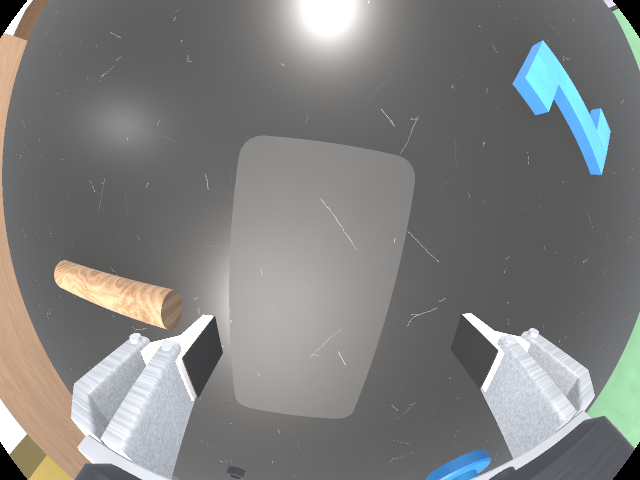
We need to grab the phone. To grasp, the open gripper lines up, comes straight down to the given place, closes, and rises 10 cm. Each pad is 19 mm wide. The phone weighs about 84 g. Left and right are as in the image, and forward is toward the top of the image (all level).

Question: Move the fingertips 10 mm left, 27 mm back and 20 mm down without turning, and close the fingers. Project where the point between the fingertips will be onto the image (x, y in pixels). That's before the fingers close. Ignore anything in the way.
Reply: (317, 360)

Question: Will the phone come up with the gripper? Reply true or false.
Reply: true
